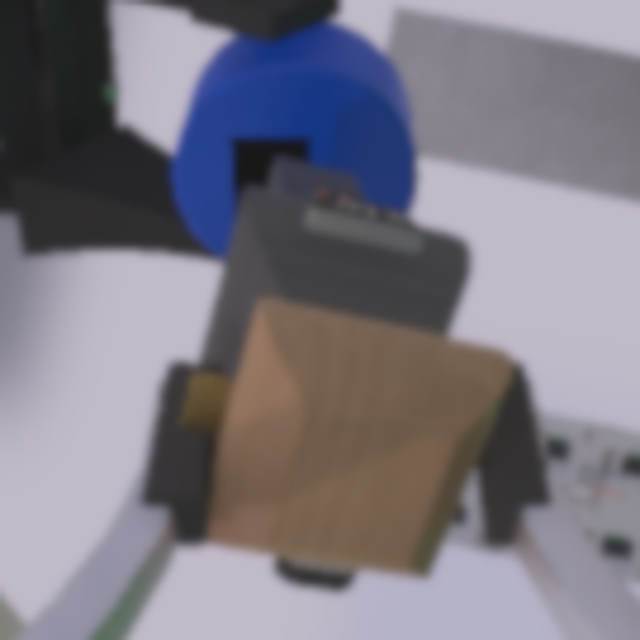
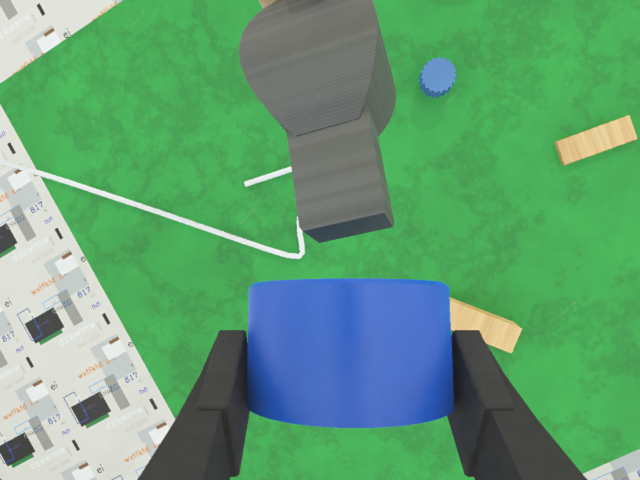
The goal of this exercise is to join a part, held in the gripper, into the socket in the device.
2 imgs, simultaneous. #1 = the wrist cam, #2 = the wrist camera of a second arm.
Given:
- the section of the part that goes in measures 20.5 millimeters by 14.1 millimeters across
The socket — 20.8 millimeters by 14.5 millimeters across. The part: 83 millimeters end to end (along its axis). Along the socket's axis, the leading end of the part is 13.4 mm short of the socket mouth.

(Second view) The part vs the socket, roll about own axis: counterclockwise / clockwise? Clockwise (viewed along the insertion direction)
clockwise
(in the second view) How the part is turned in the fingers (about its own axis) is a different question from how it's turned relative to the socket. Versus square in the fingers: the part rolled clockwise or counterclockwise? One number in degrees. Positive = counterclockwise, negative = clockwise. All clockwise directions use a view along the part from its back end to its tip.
-16
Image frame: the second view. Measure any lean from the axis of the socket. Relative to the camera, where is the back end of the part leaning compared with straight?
Away from the camera
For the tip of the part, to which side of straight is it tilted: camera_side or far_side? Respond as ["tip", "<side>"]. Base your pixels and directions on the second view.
["tip", "camera_side"]
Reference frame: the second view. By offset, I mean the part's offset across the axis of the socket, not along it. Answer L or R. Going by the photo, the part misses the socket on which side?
L
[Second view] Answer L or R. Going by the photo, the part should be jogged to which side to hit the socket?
R
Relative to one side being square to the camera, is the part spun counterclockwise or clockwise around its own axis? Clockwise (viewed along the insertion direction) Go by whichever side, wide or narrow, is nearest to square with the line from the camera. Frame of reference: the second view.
clockwise
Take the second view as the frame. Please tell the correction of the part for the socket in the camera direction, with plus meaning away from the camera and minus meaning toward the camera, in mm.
-5.5 mm
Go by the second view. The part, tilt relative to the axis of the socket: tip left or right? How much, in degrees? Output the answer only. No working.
right, 8°
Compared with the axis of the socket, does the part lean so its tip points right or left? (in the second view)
right
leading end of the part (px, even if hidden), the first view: (299, 218)
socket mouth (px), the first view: (272, 188)
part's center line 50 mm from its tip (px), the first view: (329, 351)
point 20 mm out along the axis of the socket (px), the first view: (265, 242)
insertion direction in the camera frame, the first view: [0.00, -0.53, 0.85]
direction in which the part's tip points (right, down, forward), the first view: [-0.12, -0.41, 0.91]
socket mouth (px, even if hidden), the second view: (356, 283)
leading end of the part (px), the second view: (349, 229)
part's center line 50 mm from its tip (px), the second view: (320, 53)
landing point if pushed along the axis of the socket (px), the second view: (349, 284)
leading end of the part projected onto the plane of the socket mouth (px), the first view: (302, 182)
